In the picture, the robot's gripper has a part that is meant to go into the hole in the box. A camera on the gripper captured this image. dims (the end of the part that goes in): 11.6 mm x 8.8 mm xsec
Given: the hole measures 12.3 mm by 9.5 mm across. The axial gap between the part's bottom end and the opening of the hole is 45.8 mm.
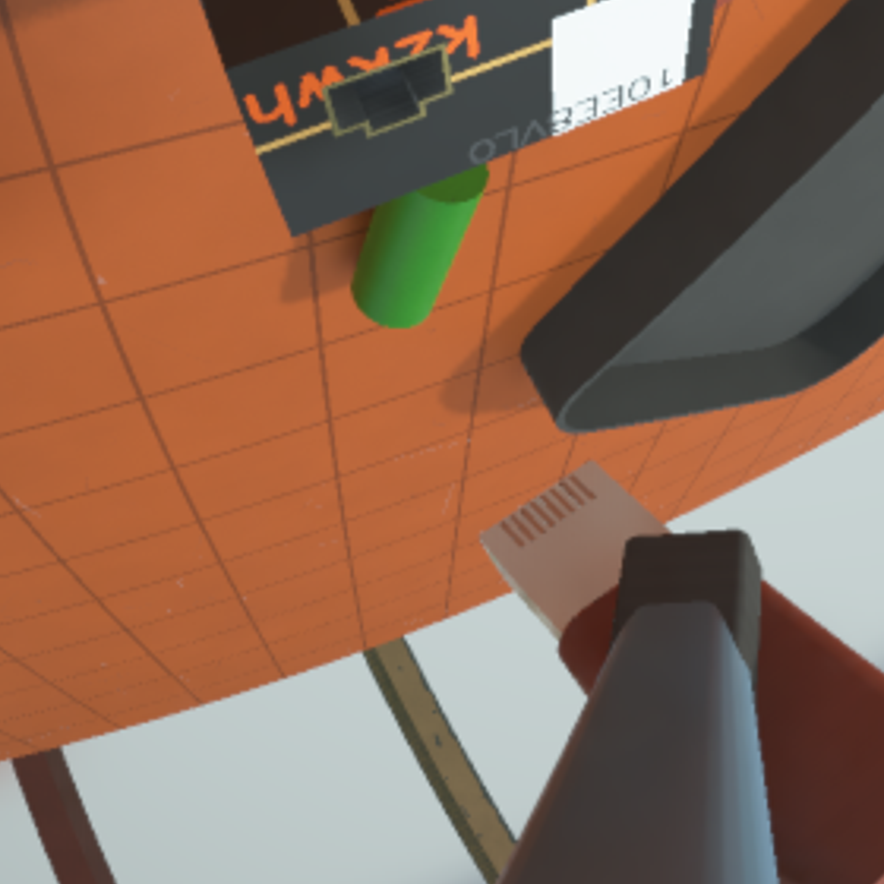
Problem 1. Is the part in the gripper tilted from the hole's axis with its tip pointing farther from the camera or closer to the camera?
farther
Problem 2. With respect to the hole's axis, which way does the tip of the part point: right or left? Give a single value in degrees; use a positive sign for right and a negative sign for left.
-12
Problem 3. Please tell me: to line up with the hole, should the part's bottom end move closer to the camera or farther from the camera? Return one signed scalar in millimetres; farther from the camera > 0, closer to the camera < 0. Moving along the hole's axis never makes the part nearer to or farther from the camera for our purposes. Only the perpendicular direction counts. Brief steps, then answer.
Tip at (546, 519), hole at (389, 90)
Gap along the axis ≈ 45.8 mm
Pushed straight in, it lands at (347, 117)
Its miss has a component of 7.7 px farther from the camera
Scale that way ≈ 5.82 px/mm
Offset = 7.7 / 5.82 = 1.3 mm
So: -1.3
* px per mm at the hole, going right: 9.7
